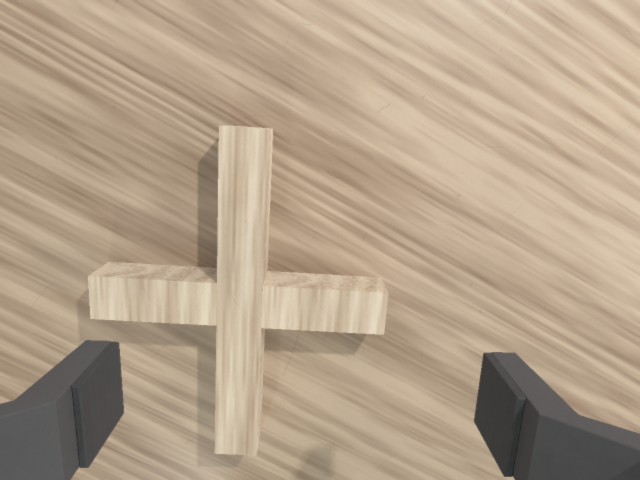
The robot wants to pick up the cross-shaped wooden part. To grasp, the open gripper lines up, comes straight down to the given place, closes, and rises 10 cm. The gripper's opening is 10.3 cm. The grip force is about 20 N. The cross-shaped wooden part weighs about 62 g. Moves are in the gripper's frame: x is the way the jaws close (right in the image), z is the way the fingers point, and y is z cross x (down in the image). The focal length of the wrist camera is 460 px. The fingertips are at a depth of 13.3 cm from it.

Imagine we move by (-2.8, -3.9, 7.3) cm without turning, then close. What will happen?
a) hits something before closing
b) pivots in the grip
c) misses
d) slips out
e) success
e

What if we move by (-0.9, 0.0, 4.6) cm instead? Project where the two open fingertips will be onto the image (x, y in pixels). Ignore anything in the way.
(147, 312) and (414, 321)

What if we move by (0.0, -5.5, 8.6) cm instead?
(192, 160) and (425, 169)

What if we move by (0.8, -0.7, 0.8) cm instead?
(159, 344) and (498, 354)
